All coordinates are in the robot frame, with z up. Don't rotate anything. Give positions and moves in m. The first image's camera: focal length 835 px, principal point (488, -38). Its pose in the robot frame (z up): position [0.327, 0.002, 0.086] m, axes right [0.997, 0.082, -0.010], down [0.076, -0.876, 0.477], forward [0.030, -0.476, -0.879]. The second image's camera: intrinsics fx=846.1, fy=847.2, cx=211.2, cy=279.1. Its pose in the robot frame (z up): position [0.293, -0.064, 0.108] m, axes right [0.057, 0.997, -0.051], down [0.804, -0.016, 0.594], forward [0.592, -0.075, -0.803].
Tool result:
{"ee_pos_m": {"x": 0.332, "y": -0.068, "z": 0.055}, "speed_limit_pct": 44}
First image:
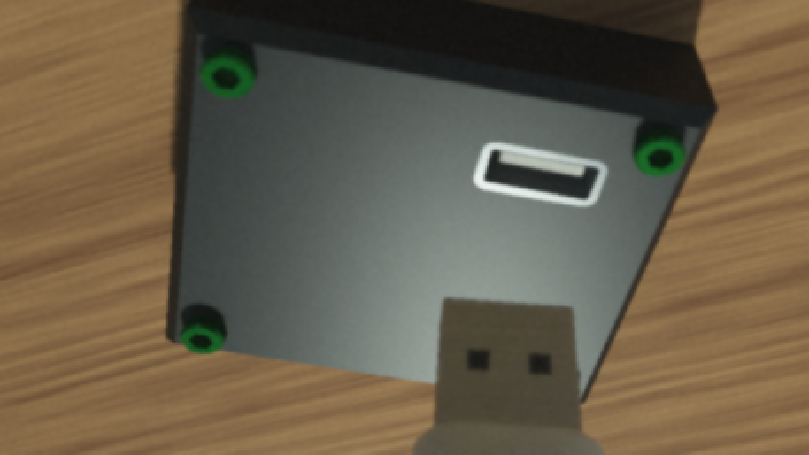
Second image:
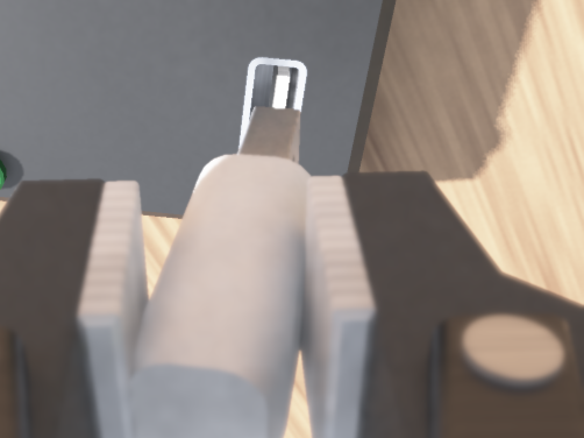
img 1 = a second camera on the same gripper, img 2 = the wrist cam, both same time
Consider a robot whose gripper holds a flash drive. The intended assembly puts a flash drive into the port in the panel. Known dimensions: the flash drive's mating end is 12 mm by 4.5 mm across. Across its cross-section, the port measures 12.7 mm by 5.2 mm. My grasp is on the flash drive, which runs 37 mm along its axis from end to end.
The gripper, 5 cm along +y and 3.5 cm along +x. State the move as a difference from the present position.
{"x": 0.035, "y": 0.050, "z": 0.000}
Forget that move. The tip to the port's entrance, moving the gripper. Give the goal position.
{"x": 0.336, "y": -0.068, "z": 0.036}
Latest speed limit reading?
44%
